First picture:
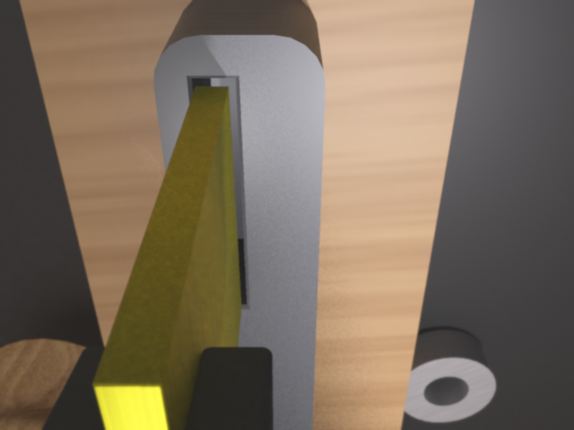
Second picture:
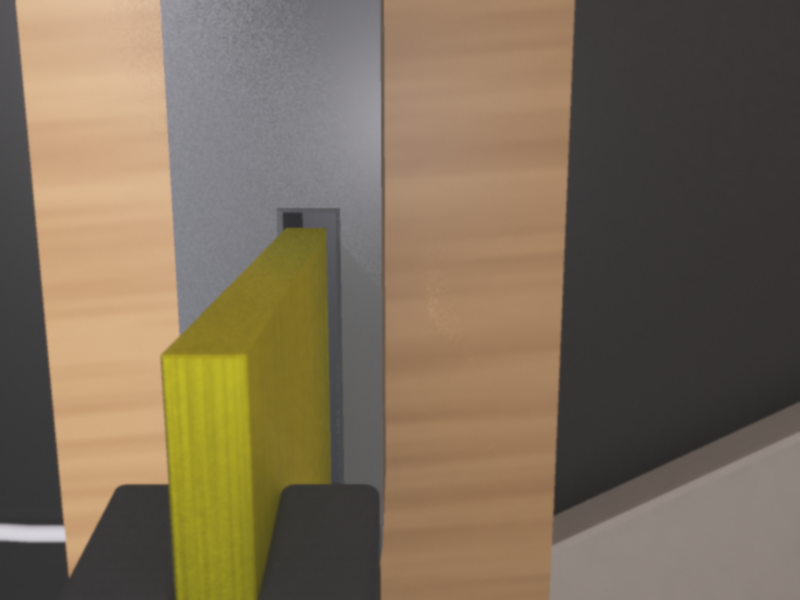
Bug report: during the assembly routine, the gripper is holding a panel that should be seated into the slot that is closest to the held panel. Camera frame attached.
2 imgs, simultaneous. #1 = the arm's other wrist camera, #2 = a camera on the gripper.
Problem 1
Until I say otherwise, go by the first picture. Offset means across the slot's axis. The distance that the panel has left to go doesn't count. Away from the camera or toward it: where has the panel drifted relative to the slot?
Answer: Toward it

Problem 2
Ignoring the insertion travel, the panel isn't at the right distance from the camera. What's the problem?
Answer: It's too close to the camera.
